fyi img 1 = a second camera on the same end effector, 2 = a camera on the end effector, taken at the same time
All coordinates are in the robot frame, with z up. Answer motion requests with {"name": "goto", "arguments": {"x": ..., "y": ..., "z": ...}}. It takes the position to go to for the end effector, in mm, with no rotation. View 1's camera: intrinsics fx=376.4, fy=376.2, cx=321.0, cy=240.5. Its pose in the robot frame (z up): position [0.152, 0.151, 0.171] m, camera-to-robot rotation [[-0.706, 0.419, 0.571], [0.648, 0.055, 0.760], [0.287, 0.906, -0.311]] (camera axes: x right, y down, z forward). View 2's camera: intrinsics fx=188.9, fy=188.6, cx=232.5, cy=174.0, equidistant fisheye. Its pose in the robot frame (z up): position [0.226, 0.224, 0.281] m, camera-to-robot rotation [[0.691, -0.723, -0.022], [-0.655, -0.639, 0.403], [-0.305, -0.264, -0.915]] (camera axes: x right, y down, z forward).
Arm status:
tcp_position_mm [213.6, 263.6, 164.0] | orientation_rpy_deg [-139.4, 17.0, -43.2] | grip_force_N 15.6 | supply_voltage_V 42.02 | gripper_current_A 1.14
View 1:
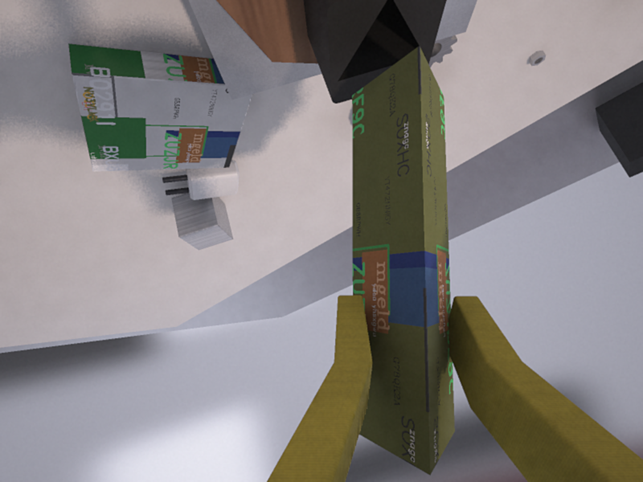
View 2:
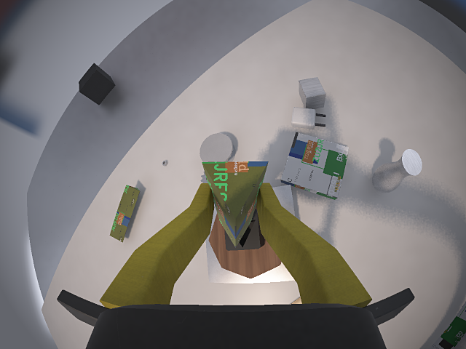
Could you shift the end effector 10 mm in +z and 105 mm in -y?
{"name": "goto", "arguments": {"x": 213.6, "y": 158.6, "z": 174.0}}

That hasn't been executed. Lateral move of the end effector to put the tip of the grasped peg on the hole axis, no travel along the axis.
{"name": "goto", "arguments": {"x": 214.4, "y": 261.7, "z": 164.0}}
